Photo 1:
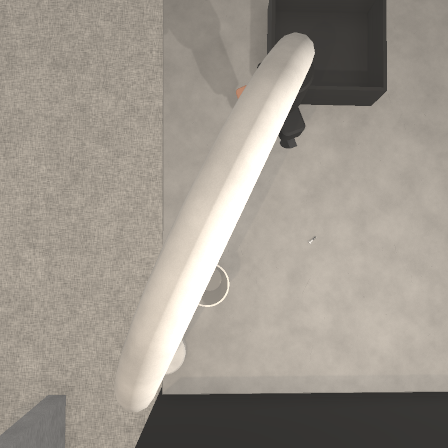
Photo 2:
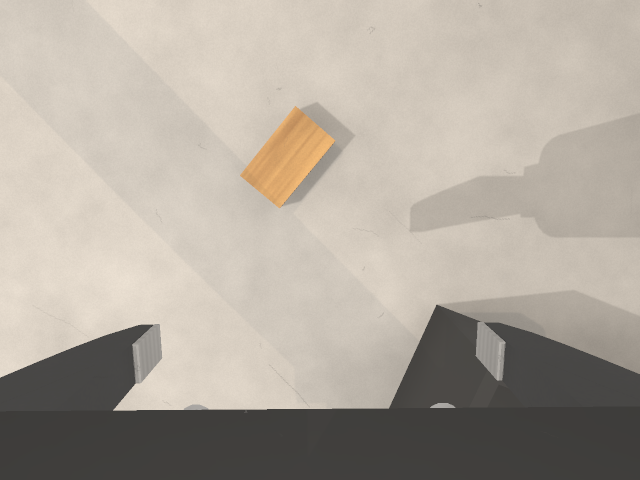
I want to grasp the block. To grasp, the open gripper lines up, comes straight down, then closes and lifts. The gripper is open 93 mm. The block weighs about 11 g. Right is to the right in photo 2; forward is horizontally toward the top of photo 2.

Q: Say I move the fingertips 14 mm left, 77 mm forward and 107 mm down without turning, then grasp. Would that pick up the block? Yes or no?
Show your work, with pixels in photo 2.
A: Open fingertips: (203, 120) and (379, 119)
Their height above the table: 9 mm
Way in: clear.
The fingers overlap it by 5 mm from their tips.
They meet a corner or a slope.
That's too steep for friction to hold.
Answer: No

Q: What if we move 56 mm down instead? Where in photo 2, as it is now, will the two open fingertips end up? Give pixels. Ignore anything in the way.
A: (211, 287) and (425, 286)

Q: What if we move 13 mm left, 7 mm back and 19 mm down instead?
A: (145, 338) and (414, 336)
